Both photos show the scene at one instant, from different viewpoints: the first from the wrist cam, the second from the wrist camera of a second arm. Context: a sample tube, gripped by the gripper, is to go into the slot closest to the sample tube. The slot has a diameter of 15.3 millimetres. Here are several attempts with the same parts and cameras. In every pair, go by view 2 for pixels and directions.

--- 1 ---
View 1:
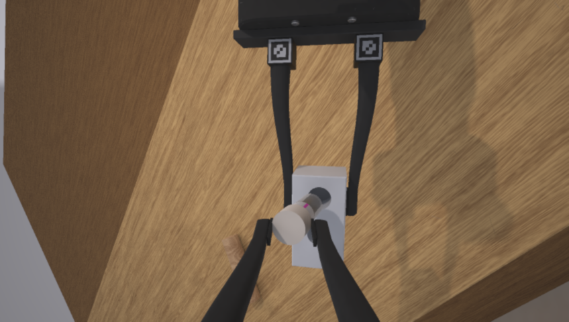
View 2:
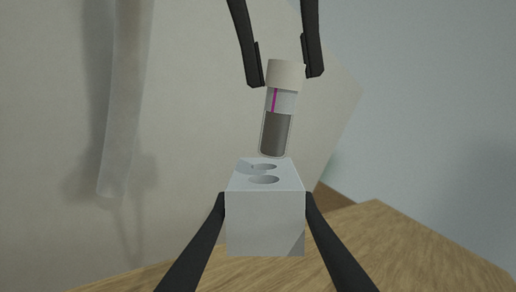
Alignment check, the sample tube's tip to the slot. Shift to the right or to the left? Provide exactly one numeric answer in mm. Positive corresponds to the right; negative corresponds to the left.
-4
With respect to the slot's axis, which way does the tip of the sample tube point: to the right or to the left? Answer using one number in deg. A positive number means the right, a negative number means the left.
-9.3
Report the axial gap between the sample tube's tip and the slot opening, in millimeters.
12

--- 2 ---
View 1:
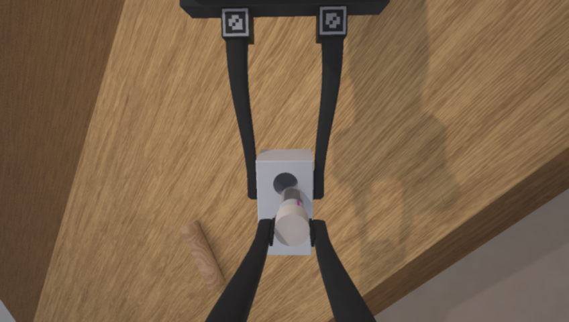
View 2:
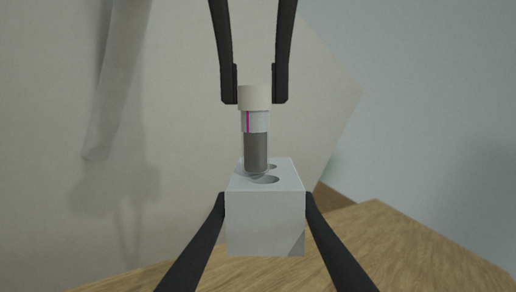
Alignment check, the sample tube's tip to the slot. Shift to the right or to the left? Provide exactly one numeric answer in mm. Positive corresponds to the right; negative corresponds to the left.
4
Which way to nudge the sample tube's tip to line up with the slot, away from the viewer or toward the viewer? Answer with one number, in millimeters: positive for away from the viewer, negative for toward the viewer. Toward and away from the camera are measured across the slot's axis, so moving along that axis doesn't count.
-7
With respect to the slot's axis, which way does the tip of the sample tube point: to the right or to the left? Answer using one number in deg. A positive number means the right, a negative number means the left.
0.1
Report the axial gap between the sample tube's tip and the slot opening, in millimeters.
2
